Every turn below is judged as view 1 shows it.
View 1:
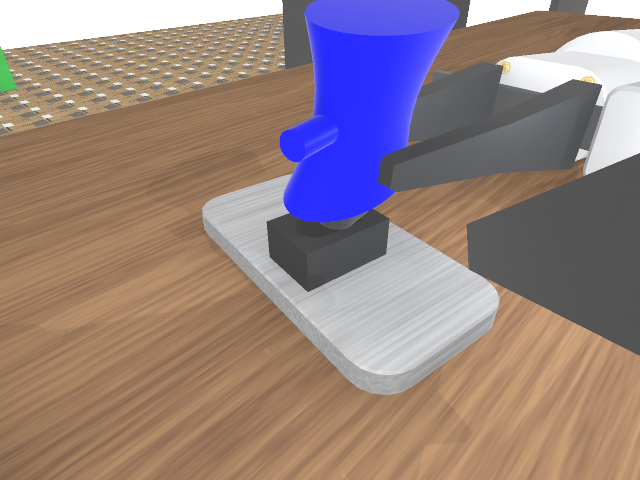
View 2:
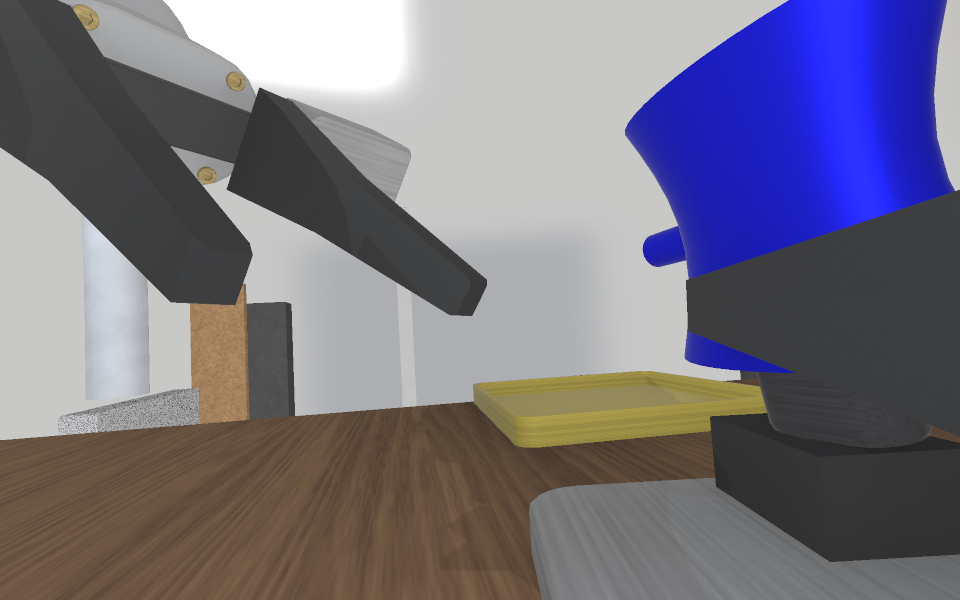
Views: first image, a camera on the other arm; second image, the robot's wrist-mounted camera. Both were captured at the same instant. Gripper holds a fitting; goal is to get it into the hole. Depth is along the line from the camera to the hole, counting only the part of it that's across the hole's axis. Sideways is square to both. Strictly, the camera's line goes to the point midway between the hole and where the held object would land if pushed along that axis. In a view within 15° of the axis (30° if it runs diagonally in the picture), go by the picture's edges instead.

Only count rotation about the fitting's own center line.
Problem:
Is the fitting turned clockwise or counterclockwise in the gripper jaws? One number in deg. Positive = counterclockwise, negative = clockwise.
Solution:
17.7
